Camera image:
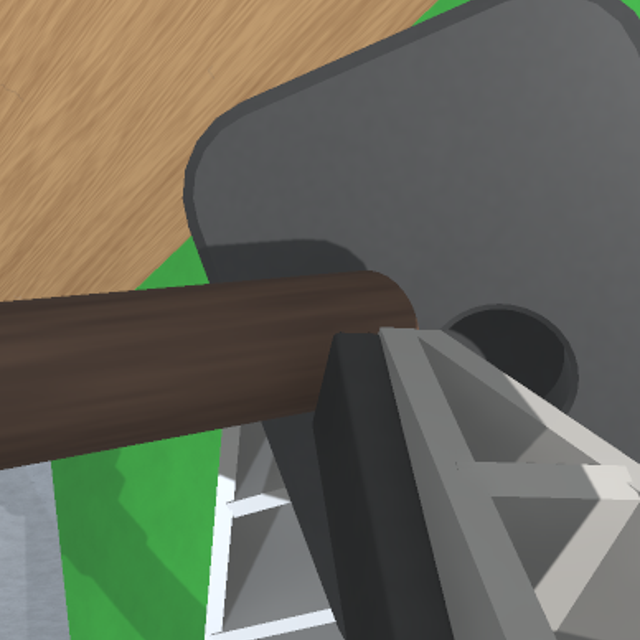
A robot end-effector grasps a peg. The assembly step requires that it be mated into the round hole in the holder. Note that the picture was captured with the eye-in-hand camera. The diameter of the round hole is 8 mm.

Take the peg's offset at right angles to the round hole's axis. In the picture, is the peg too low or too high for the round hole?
It's too high in the picture.
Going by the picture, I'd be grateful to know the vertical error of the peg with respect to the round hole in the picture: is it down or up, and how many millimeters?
Up, 2.5 mm
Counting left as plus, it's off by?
6.7 mm
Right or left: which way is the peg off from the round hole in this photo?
It's off to the left.
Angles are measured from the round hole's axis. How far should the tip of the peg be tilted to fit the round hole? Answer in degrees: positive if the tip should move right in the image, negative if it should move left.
-36°
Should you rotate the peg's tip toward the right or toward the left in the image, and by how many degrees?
Toward the left, 36°
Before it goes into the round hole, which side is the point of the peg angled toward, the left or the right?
It's angled toward the right.
